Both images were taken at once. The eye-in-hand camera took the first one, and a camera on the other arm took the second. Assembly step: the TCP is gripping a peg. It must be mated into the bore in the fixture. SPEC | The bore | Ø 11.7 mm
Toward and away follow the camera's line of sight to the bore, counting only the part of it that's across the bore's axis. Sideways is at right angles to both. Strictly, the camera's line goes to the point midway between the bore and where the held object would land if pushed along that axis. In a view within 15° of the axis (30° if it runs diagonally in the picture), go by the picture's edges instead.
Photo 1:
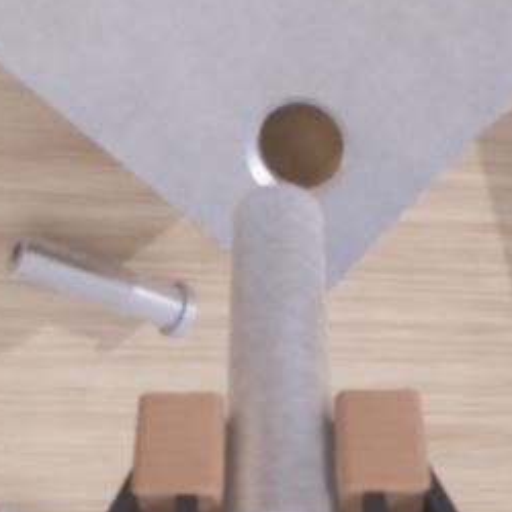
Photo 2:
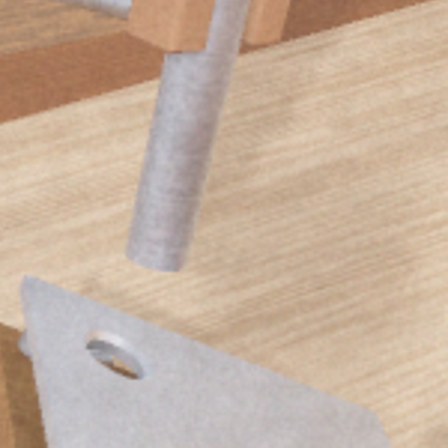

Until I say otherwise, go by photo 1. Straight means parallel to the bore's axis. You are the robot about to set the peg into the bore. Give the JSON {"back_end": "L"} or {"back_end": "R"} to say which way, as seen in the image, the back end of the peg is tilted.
{"back_end": "R"}
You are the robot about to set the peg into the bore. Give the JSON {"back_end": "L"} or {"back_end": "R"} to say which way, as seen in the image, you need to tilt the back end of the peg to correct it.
{"back_end": "L"}
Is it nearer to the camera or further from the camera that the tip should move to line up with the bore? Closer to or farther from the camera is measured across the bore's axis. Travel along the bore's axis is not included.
nearer
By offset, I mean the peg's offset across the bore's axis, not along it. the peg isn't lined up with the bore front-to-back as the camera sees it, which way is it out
back, away from the camera
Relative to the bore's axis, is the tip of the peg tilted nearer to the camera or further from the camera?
nearer
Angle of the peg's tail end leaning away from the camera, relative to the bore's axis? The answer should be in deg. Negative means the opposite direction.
9
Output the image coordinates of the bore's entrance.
(298, 149)
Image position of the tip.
(276, 221)
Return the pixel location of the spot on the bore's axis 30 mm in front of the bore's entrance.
(261, 236)
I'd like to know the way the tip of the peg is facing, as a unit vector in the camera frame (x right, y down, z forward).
[0.00, -0.72, 0.69]
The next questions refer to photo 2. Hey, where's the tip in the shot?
(155, 257)
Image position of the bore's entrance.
(118, 354)
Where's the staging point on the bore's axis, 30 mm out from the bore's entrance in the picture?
(202, 206)
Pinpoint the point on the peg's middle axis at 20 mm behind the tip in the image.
(182, 139)
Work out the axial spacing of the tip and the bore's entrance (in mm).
18
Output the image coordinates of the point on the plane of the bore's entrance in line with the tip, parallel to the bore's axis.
(107, 344)
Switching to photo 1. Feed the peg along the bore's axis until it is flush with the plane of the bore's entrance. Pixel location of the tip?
(297, 171)
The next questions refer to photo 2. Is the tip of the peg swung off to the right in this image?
Yes.
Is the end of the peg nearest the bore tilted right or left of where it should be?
right
